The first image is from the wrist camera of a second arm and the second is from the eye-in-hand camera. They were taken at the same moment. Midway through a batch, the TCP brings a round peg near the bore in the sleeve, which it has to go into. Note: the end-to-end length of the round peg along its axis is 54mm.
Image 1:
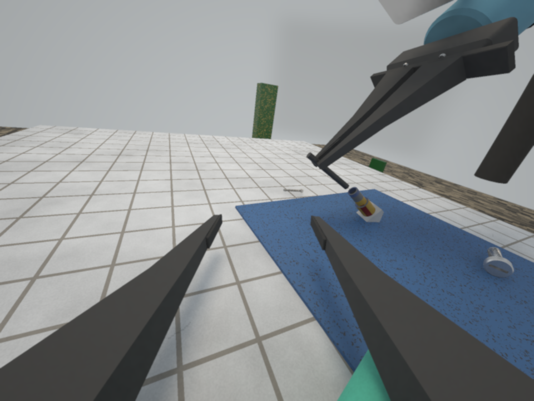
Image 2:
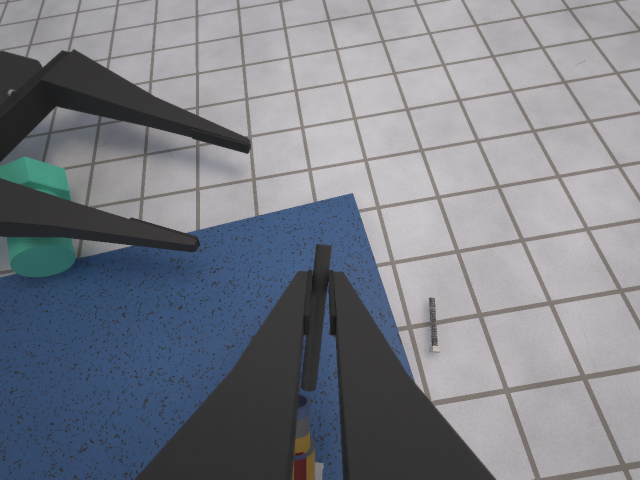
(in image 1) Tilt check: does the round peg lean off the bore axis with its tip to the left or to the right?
Right
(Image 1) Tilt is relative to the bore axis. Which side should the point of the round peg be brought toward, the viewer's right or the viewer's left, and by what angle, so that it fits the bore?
The viewer's left, 9°
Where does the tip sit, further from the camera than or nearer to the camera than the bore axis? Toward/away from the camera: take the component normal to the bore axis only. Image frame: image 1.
Further
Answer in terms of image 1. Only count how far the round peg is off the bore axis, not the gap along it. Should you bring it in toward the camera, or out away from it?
In toward the camera
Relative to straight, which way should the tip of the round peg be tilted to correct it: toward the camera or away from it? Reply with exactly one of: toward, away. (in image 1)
away
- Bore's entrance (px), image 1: (352, 190)
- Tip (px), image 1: (346, 186)
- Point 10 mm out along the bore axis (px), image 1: (347, 184)
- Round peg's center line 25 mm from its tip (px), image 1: (329, 172)
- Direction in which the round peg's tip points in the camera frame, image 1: [0.78, 0.53, 0.33]
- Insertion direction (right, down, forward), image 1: [0.67, 0.60, 0.44]
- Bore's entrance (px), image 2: (296, 401)
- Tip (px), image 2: (308, 387)
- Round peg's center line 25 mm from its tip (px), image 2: (315, 322)
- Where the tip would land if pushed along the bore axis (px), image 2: (308, 399)
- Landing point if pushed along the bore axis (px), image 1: (349, 190)
